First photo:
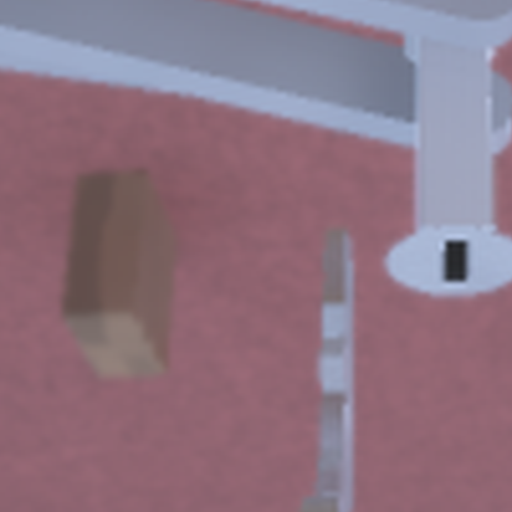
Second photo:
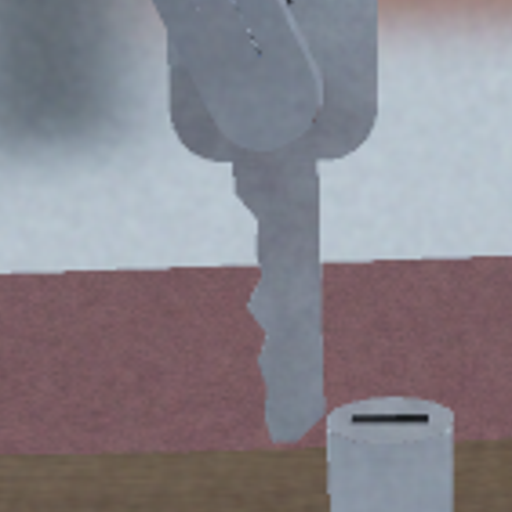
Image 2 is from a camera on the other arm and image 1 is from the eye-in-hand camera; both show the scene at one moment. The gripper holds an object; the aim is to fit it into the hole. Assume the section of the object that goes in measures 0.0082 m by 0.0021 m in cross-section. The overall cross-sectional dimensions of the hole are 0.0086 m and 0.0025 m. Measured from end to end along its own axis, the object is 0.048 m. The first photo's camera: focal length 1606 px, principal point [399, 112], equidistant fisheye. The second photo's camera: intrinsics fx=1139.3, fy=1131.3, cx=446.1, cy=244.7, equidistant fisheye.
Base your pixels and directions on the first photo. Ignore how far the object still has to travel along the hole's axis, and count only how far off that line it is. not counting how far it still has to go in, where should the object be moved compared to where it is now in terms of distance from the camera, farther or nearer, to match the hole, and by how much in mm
farther, 10.1 mm
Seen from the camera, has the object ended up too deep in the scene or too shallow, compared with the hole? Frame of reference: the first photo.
Too shallow
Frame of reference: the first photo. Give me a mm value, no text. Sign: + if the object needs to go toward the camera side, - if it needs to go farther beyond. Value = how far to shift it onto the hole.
-10.1
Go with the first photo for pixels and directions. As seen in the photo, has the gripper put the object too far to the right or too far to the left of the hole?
It has put it too far to the left.
